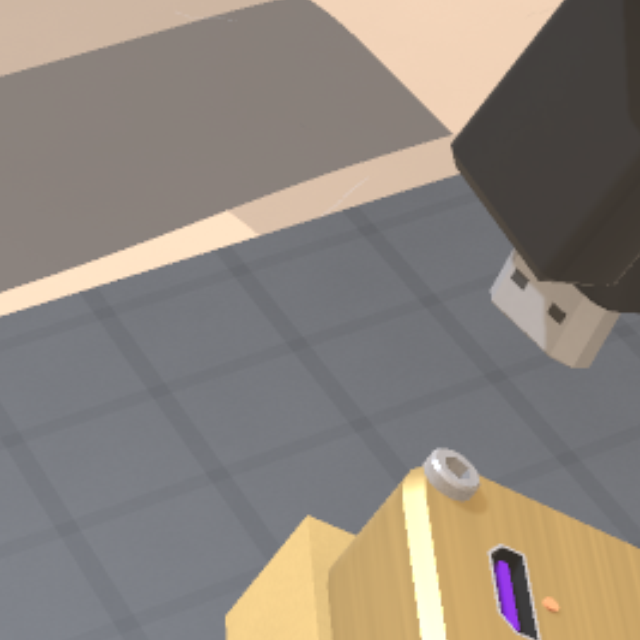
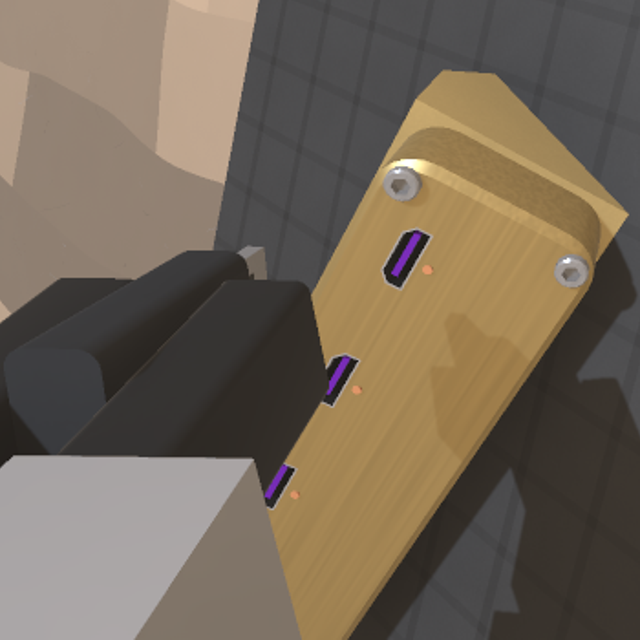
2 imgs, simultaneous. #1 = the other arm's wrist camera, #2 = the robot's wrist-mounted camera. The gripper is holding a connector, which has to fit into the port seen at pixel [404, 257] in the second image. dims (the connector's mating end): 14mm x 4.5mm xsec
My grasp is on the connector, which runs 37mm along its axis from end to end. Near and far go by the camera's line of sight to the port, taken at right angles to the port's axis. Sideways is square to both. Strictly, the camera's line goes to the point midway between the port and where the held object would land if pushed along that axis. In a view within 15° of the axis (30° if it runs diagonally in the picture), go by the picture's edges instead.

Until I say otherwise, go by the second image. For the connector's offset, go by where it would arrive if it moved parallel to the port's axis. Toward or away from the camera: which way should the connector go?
Away from the camera
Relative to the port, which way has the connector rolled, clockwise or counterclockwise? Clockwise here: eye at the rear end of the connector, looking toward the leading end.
Counterclockwise
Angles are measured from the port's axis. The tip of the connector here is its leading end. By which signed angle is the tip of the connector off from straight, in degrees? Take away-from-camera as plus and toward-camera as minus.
+8°
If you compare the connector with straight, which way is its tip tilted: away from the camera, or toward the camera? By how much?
Away from the camera, 8 degrees
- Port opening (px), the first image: (512, 590)
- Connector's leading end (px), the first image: (532, 330)
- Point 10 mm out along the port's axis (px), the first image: (564, 532)
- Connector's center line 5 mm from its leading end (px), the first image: (554, 291)
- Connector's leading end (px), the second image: (254, 288)
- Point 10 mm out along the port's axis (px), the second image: (385, 286)
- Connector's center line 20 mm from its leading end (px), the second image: (167, 354)
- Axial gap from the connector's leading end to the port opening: 28.6 mm
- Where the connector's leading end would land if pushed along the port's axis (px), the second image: (334, 200)
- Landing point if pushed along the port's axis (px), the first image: (384, 509)
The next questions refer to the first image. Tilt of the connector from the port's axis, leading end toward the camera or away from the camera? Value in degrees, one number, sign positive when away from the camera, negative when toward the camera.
-4
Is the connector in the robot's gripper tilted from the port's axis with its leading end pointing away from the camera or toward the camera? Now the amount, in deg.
4° toward
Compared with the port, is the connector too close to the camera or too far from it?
Too close
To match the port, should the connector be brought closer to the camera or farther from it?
Farther
